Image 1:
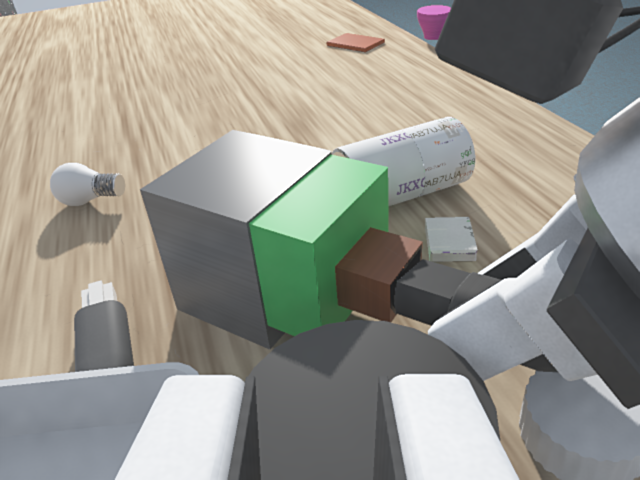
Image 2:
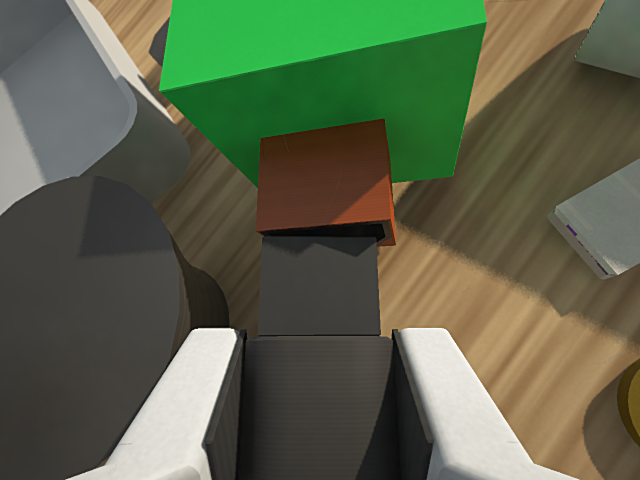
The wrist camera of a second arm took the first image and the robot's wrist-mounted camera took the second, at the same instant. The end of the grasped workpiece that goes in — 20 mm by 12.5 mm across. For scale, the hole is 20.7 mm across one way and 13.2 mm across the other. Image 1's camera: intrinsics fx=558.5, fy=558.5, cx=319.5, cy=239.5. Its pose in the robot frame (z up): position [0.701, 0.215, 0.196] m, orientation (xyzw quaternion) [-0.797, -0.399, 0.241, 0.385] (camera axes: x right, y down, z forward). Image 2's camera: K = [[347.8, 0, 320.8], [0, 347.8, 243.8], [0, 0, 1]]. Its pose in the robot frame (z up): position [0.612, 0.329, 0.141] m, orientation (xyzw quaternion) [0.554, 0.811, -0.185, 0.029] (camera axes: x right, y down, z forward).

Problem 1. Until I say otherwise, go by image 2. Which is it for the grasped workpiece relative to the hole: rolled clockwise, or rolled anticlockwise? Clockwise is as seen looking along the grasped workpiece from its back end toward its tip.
Clockwise
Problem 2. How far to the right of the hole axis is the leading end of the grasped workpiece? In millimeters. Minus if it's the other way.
-2.2
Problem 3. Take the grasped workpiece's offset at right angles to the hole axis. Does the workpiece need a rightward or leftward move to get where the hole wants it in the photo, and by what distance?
Rightward, 2.2 mm
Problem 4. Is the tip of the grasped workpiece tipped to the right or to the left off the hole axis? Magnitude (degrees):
0°
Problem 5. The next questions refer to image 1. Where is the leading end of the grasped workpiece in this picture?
[407, 287]
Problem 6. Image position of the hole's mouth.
[406, 282]
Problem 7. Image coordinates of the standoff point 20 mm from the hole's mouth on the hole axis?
[467, 301]
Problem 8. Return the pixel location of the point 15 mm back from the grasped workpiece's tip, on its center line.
[452, 302]
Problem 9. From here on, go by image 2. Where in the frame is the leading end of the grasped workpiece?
[319, 245]
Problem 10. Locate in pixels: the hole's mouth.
[330, 238]
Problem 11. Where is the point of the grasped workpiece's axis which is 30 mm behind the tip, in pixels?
[319, 416]
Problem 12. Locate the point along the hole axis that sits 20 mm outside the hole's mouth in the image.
[332, 346]
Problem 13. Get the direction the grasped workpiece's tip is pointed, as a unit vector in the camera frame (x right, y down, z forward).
[0.00, -0.96, 0.28]
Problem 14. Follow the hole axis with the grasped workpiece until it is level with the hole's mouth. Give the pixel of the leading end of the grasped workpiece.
[319, 239]
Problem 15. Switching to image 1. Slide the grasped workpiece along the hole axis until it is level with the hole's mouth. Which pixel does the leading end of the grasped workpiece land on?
[403, 286]
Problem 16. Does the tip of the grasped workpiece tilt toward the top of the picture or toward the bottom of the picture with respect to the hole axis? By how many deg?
0°
